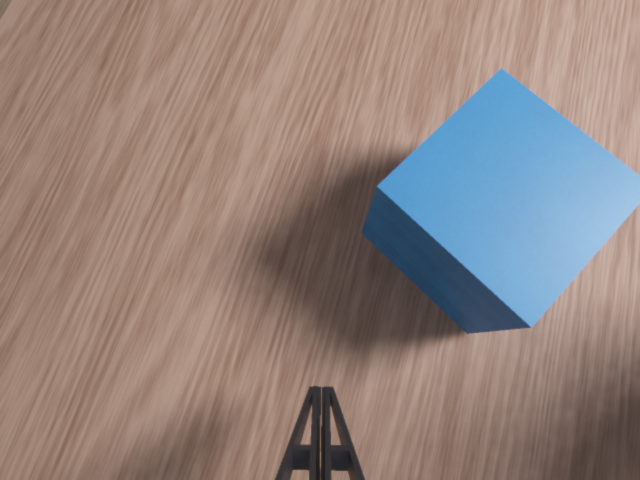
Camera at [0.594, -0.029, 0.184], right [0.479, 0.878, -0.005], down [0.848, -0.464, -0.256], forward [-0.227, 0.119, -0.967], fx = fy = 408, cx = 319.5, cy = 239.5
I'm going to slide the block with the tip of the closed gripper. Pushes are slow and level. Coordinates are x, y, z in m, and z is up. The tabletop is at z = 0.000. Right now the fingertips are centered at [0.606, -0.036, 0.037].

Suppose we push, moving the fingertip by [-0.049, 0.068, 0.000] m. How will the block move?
It slides, and turns clockwise by about 25° (seen from above).

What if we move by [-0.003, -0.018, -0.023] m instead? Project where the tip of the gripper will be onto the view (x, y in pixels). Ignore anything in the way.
[277, 399]

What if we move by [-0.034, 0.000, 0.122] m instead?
[87, 118]

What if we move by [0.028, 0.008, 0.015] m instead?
[391, 471]
